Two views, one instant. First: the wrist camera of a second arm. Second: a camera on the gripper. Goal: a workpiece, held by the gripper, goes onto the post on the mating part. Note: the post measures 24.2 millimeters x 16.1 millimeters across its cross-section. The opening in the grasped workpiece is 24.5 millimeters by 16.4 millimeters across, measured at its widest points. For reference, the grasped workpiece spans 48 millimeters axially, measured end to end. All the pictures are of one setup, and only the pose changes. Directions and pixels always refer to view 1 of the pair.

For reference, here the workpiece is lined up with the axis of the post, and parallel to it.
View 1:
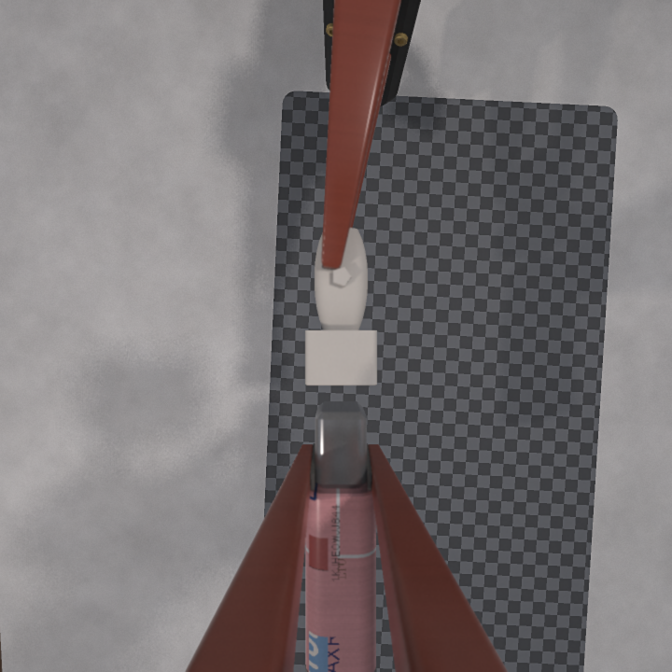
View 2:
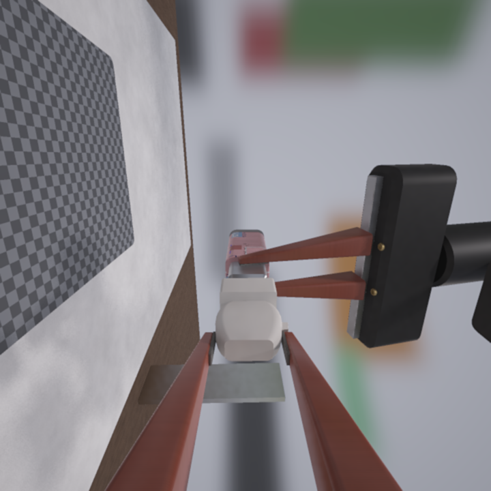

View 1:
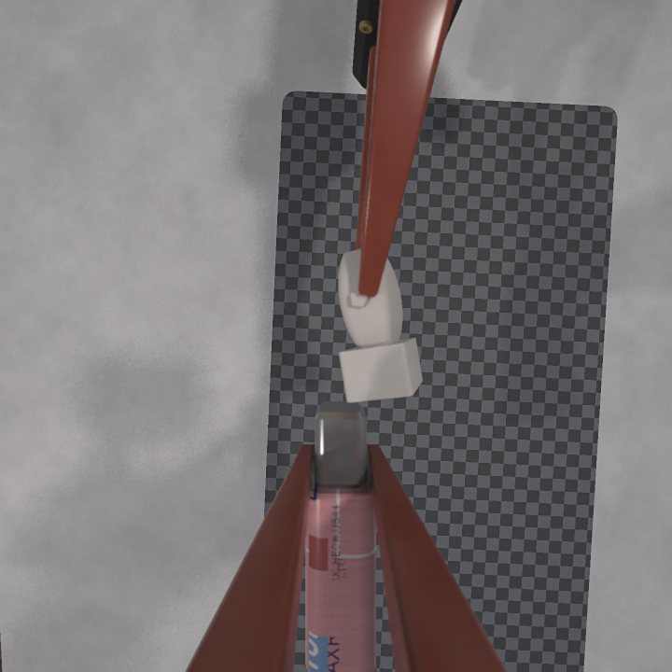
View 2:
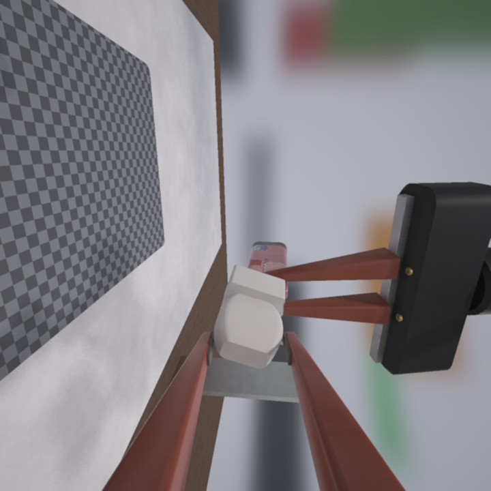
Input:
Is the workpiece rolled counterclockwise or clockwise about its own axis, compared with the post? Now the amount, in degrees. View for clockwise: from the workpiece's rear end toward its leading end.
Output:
Clockwise, 18°

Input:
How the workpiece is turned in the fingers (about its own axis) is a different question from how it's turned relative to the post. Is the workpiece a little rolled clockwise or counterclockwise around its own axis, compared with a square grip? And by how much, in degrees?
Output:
Clockwise, 17°

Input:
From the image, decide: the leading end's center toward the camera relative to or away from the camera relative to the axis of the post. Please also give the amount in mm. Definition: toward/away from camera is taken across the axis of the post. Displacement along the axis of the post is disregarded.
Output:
Away, 6.0 mm
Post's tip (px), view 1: (340, 406)
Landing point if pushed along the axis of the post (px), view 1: (387, 403)

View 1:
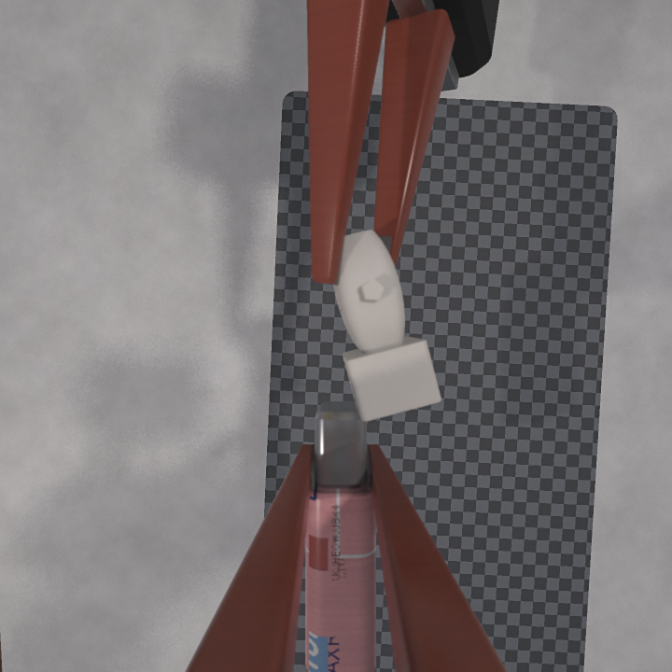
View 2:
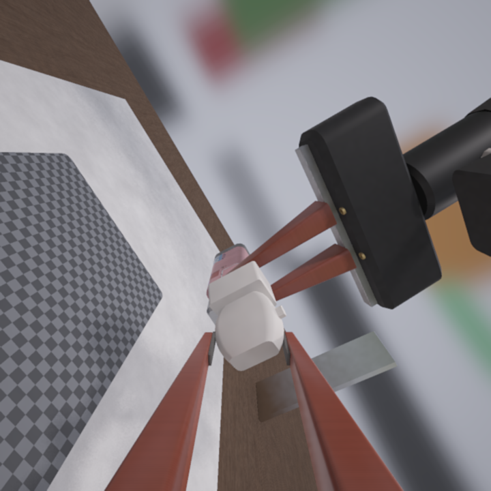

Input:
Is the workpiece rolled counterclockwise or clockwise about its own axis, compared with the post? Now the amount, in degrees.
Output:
Counterclockwise, 1°

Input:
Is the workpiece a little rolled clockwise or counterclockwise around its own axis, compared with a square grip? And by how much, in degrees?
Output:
Counterclockwise, 28°

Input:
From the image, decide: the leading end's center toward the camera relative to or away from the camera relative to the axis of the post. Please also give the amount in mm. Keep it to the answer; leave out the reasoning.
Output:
Toward, 15.2 mm
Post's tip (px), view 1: (340, 406)
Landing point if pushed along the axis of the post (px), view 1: (393, 416)

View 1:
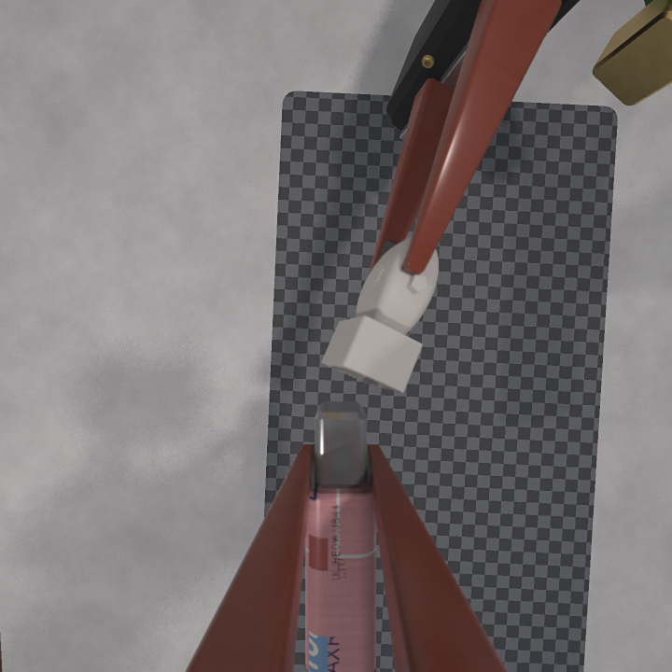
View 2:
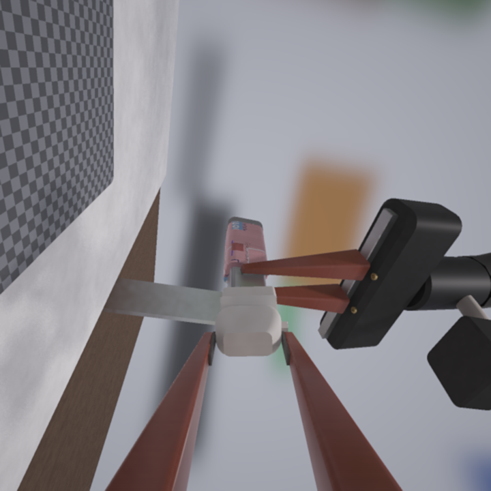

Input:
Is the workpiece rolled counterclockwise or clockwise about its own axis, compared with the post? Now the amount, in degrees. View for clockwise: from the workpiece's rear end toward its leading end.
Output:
Counterclockwise, 15°

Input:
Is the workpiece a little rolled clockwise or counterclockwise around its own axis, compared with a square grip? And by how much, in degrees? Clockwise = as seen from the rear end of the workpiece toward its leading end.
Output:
Counterclockwise, 2°

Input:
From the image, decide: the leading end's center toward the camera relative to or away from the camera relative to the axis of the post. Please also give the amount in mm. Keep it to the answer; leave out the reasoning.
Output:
Away, 0.6 mm
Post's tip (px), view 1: (340, 406)
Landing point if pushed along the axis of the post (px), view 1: (358, 406)
